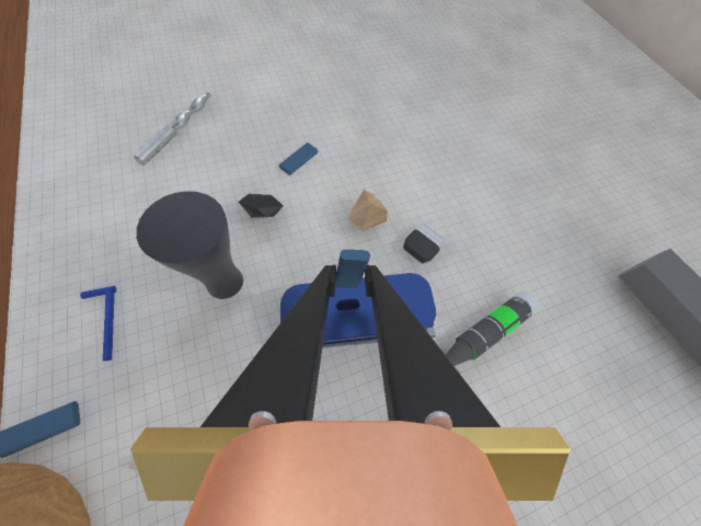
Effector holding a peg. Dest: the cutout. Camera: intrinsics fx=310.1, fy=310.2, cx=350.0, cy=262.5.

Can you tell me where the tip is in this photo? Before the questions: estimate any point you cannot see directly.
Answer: [346, 283]

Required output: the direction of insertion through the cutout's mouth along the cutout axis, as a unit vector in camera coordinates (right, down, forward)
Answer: [0.01, 0.42, 0.91]

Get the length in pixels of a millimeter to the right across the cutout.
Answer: 1.5

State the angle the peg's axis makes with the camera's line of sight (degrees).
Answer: 23°

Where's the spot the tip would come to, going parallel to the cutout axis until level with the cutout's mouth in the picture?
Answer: [347, 299]

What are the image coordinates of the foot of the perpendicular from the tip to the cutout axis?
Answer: [347, 289]

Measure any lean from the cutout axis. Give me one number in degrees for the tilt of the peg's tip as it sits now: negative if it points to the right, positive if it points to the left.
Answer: +7°

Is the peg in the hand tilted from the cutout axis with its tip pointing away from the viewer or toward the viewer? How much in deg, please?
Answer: toward, 1°

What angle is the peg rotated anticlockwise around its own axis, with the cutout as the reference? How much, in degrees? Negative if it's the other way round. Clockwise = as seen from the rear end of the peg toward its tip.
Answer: -6

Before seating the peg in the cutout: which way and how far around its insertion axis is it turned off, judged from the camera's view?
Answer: clockwise 6°

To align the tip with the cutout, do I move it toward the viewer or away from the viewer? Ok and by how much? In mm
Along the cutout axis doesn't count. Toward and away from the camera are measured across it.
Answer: toward, 4 mm
